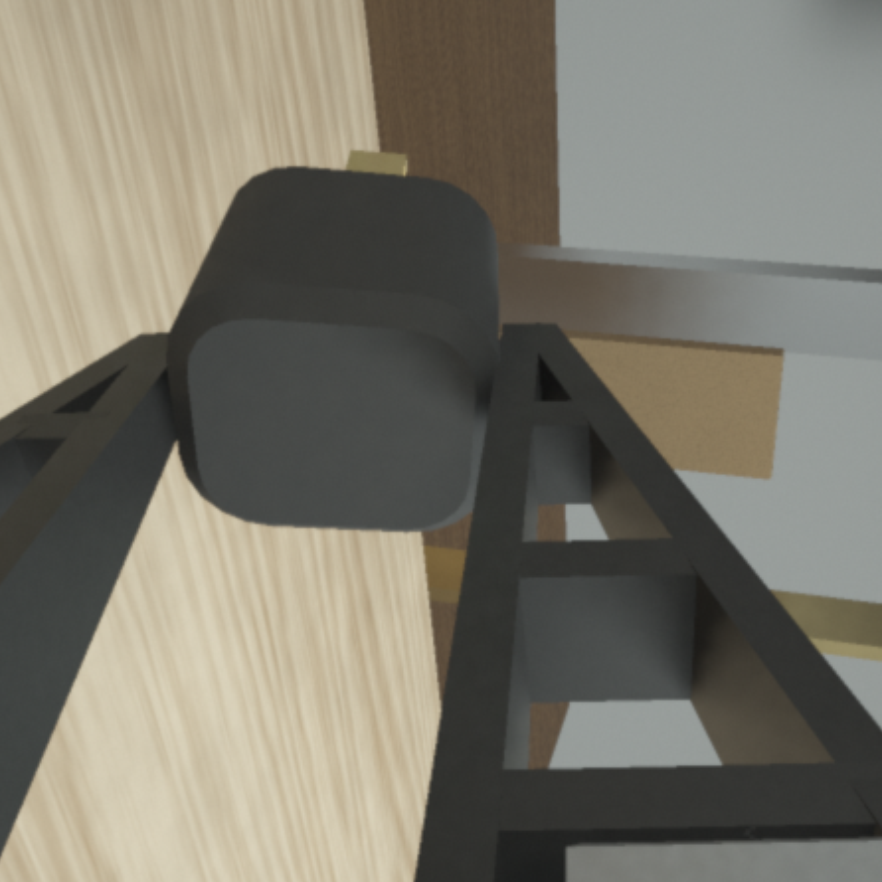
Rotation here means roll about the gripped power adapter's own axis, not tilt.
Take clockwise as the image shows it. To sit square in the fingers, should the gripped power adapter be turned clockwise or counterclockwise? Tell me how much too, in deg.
8 degrees counterclockwise
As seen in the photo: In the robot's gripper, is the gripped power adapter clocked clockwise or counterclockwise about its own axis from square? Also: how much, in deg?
8 degrees clockwise
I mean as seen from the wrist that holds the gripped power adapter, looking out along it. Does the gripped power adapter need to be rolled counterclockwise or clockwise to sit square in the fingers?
Counterclockwise
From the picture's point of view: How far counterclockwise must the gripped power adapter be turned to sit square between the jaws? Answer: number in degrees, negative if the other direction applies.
8
